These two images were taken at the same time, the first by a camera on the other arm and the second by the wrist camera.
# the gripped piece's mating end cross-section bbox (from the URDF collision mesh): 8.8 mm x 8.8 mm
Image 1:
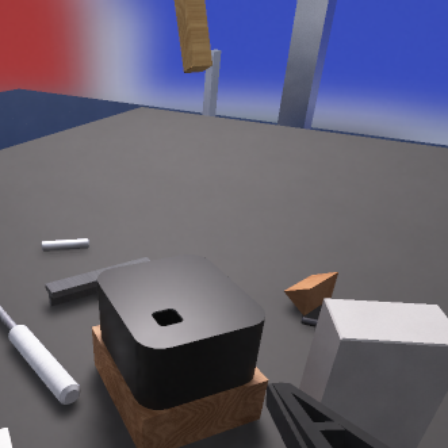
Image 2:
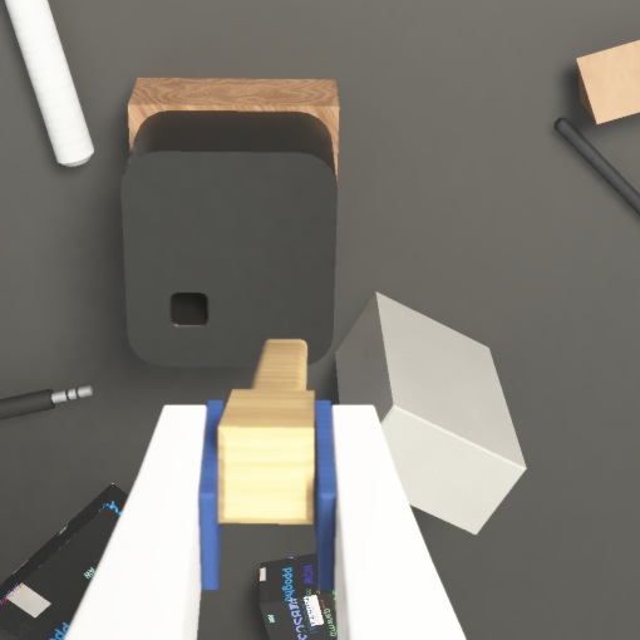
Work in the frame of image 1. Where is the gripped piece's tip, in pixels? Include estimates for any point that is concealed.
x=198, y=69
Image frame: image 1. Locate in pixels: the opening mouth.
x=167, y=317
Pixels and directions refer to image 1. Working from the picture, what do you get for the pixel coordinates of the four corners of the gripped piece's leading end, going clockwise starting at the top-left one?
x=182, y=73, x=193, y=66, x=214, y=64, x=202, y=72
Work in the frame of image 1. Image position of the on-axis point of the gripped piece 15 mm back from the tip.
x=192, y=23
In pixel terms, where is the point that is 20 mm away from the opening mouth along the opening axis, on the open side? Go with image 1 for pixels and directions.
x=169, y=273
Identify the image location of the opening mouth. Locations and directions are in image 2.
x=189, y=309
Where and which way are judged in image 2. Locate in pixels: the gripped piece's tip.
x=285, y=361
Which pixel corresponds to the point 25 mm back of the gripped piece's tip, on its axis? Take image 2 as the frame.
x=281, y=384
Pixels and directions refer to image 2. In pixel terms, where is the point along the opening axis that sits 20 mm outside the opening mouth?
x=183, y=347
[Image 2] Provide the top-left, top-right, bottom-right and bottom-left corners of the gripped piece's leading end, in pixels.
x=263, y=338, x=307, y=339, x=306, y=383, x=263, y=382
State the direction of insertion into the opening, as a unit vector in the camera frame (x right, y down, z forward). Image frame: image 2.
[0.00, -0.37, 0.93]
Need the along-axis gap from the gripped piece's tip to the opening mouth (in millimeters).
83
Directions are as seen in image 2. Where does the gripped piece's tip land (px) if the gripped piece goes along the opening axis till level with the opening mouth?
x=284, y=195
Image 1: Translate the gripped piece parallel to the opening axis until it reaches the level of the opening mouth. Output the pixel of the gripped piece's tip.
x=185, y=267
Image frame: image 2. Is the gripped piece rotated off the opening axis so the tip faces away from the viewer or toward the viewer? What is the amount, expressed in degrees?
21.5 degrees away
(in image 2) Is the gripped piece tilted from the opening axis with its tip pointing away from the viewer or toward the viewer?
Away
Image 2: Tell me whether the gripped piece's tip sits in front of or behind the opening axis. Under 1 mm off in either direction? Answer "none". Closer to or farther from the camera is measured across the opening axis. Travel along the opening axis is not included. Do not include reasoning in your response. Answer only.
In front
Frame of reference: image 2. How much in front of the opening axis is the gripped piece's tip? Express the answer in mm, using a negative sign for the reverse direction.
37
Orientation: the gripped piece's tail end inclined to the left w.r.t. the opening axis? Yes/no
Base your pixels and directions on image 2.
Yes
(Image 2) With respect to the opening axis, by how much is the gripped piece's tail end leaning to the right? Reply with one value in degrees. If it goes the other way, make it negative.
-3.7
